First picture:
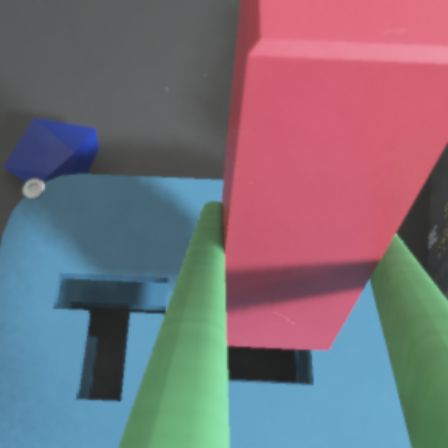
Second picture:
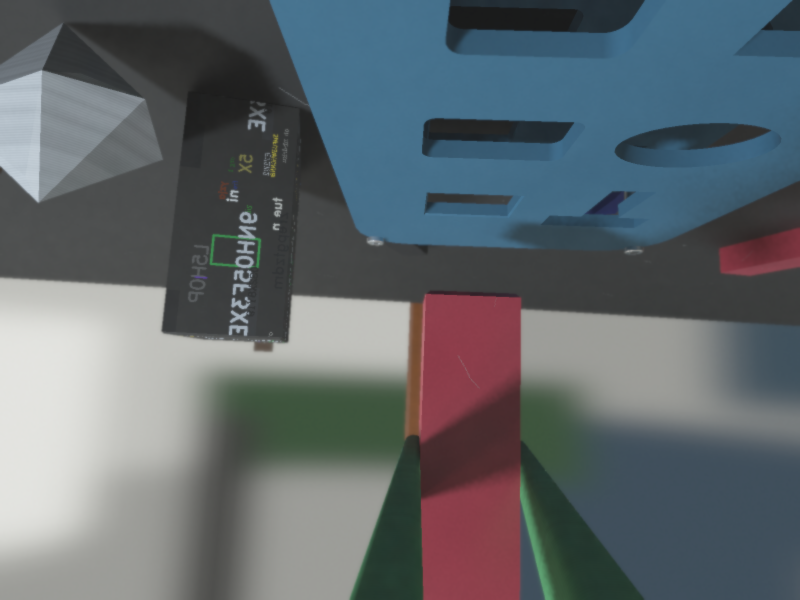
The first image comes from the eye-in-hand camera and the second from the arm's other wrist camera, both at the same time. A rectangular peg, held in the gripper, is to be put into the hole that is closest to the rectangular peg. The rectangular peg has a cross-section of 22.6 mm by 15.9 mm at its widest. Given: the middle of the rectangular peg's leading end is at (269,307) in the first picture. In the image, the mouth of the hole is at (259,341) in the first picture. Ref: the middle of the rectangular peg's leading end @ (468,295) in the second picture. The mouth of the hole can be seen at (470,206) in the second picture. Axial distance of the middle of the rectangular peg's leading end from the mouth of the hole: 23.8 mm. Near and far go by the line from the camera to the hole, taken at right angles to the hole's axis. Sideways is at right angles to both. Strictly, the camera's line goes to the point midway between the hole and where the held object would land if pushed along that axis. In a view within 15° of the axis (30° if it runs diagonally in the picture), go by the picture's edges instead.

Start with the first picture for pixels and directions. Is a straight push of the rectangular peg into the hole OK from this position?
Yes. It's lined up and straight, so guide it straight in.
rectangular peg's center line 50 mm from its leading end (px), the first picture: (301,197)
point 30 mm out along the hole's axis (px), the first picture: (272,297)
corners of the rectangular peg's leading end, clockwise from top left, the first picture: (220,271), (315,276), (321,345), (219,340)
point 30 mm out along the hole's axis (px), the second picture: (468,320)
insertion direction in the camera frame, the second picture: [0.04, -0.99, 0.13]
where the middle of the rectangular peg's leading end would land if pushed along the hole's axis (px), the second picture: (470,206)
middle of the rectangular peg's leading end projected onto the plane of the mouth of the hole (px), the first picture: (259,341)
